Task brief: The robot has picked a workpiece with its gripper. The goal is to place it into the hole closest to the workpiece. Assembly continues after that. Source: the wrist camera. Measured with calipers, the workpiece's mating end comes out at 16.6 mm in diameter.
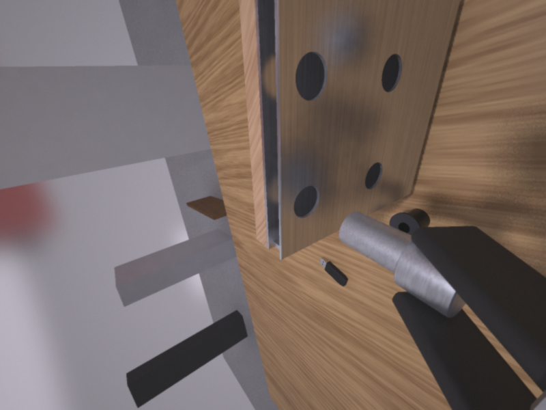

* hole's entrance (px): [307, 202]
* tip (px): [351, 227]
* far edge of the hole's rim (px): [316, 207]
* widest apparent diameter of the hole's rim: 34 px
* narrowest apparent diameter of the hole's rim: 22 px
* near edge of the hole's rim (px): [296, 196]
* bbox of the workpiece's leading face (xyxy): [339, 211, 362, 243]
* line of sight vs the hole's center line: 50.0°
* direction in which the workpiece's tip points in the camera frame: [-0.55, -0.35, 0.76]
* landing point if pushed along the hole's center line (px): [304, 202]

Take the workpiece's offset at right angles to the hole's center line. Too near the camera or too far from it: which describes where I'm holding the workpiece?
Too near the camera.

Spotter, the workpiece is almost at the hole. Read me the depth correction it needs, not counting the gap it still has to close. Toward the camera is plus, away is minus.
-2.0 mm

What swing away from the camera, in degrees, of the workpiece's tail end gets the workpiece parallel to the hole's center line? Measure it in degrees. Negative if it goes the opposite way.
2.8

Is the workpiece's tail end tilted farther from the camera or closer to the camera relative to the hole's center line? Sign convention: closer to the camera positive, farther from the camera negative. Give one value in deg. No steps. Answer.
2.8

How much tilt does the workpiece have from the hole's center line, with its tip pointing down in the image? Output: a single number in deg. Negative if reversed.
0.4

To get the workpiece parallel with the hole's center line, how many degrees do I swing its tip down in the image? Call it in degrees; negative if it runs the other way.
-0.4
